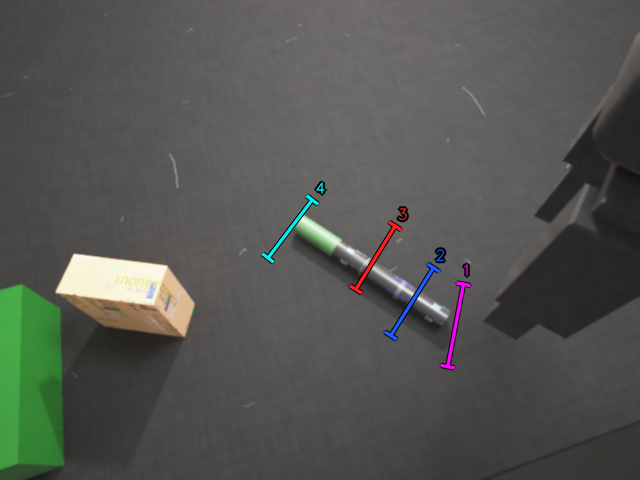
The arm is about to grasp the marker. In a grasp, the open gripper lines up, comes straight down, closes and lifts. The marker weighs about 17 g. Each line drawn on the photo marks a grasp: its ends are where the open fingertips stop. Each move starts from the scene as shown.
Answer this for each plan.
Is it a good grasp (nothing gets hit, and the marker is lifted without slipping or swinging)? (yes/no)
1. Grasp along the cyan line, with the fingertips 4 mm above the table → yes
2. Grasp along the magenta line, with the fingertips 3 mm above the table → no
